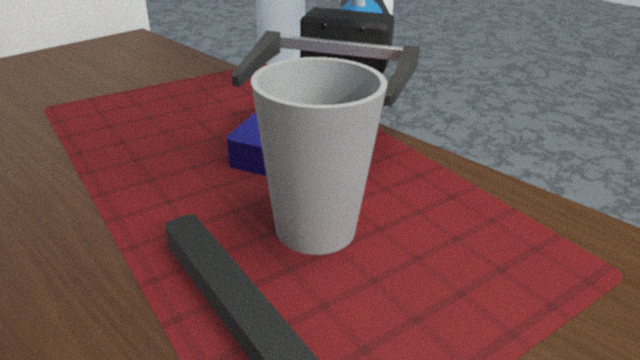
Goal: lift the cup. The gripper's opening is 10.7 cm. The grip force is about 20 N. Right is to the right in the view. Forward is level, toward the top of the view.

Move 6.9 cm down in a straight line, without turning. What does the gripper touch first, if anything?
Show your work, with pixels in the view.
Path of the gripper's tip: (308, 90) to (307, 172)
Height above the table: 7.4 cm to 0.5 cm
After 4.2 cm, a finger hits the bar of soap at (275, 100).
Answer: The bar of soap
